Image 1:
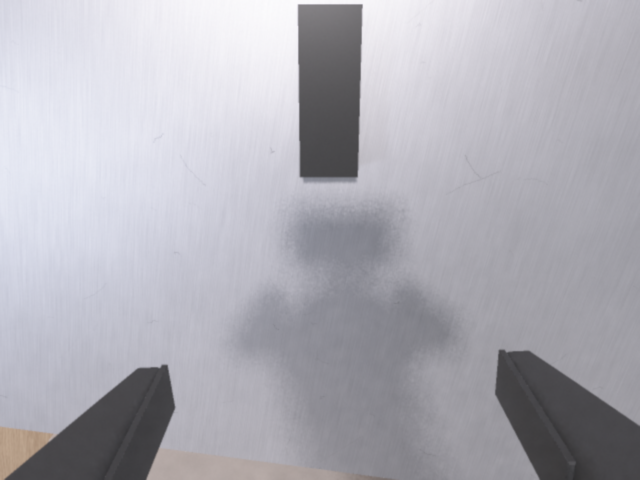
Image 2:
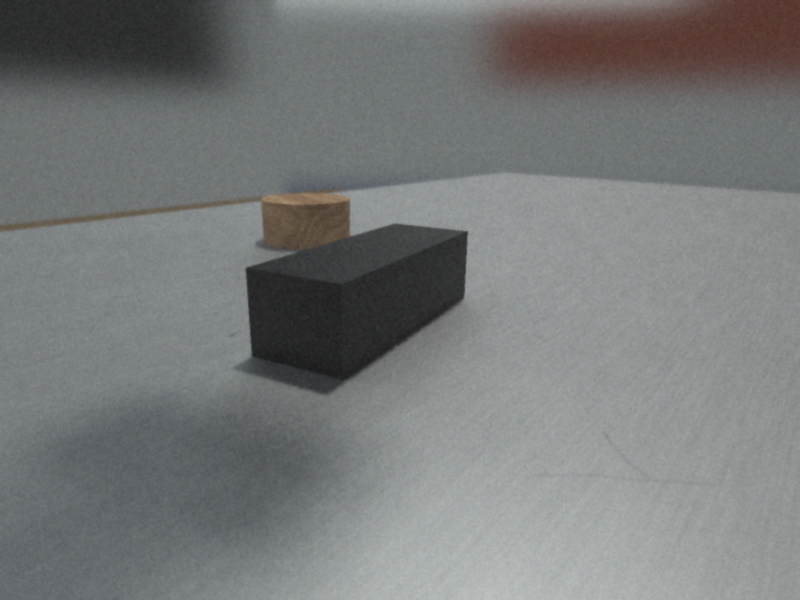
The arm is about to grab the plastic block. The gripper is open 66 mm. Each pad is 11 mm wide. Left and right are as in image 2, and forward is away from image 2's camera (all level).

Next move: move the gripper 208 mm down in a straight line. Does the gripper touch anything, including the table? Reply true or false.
true
